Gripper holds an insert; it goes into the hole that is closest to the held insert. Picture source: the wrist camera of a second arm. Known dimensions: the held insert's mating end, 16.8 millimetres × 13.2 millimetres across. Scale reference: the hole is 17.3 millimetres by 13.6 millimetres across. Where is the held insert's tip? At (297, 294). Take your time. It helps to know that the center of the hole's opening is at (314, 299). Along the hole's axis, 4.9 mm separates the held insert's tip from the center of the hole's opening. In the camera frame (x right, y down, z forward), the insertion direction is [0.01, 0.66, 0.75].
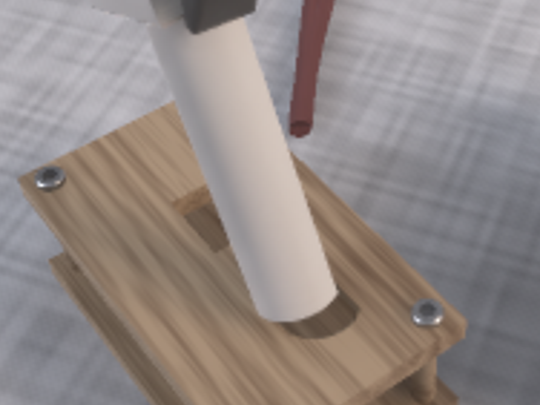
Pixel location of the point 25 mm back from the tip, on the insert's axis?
(257, 186)

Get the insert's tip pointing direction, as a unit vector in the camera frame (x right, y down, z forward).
[0.26, 0.82, 0.51]

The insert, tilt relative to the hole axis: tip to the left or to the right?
right

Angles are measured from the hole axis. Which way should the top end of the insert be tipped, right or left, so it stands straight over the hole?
It should be tipped right.

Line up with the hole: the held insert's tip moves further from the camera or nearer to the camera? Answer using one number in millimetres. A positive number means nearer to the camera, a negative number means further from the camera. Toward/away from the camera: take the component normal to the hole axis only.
-2.0

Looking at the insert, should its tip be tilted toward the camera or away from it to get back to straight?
away

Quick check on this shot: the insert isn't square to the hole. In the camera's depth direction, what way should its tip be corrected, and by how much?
Away from the camera, 18°

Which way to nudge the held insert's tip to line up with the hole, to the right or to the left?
right

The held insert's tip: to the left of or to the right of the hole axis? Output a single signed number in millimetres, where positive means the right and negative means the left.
-3.2

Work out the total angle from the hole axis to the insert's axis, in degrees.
22
